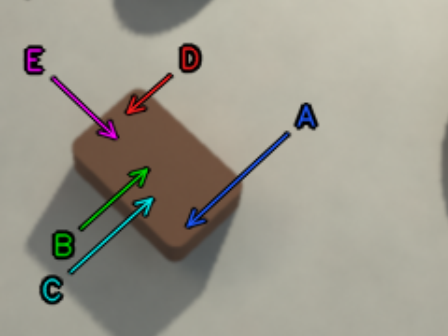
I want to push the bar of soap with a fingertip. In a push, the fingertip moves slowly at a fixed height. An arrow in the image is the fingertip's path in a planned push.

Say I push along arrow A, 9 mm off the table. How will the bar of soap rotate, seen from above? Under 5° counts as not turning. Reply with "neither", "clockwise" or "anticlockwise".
clockwise
